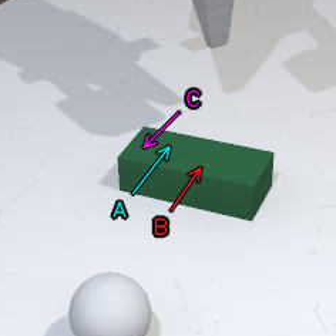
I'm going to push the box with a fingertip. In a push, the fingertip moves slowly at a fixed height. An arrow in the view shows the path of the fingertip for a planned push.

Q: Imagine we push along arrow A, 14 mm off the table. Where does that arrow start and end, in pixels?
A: From [132, 194] to [169, 147]

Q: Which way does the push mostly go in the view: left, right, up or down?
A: up

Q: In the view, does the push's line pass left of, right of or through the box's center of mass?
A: Left of it

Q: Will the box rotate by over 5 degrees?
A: Yes
